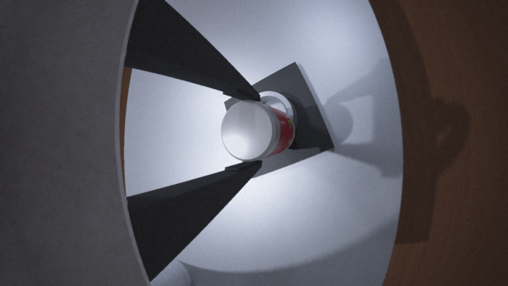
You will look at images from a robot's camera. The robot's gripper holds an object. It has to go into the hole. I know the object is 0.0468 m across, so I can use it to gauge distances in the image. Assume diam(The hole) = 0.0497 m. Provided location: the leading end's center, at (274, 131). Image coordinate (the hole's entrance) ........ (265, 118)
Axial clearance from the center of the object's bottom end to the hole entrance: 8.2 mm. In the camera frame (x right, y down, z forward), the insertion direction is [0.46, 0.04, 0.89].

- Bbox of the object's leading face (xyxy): [256, 111, 293, 151]
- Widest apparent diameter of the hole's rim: 43 px
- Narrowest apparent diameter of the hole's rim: 39 px
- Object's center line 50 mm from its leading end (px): (253, 131)
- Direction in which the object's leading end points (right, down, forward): [0.43, -0.05, 0.90]
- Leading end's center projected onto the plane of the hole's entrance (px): (276, 132)

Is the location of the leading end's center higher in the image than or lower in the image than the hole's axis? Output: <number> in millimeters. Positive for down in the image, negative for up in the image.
11

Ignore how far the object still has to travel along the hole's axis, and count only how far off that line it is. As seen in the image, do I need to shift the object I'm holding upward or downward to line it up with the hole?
upward

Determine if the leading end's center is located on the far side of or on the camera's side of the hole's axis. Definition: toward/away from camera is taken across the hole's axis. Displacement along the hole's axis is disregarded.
Camera's side

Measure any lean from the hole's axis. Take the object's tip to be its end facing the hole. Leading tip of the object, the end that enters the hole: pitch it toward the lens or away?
Toward the lens

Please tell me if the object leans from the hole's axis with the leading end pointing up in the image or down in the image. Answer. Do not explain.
Up

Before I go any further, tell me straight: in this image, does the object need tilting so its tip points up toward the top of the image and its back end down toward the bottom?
No
